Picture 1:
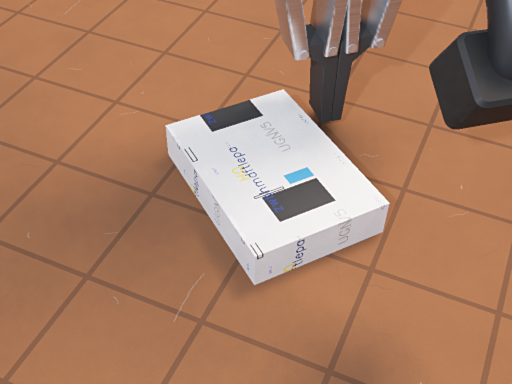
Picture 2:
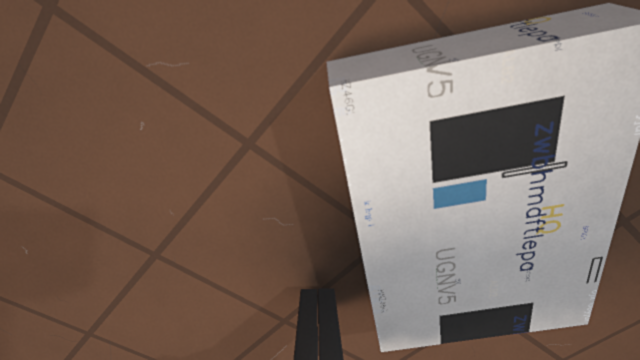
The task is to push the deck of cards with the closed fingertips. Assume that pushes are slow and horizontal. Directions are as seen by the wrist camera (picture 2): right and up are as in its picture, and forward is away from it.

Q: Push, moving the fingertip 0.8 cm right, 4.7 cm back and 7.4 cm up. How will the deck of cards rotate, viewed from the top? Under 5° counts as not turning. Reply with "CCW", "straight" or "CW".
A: CW
